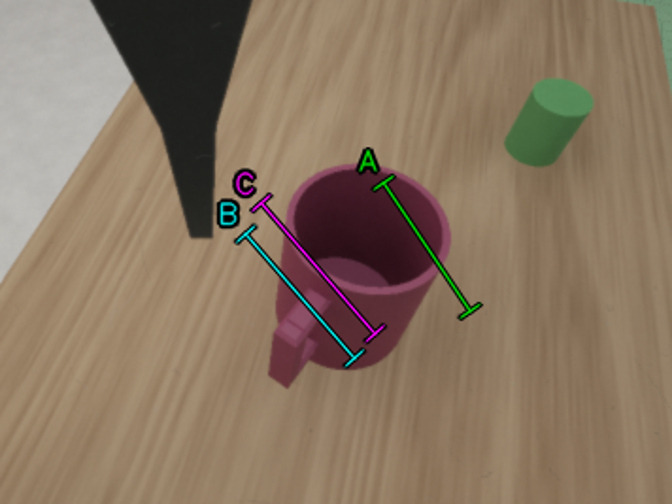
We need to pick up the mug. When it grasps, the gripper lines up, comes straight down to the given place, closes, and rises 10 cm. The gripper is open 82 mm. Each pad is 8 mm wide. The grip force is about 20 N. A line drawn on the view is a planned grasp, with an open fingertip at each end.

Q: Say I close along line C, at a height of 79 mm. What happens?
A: It slips out as the fingers close.
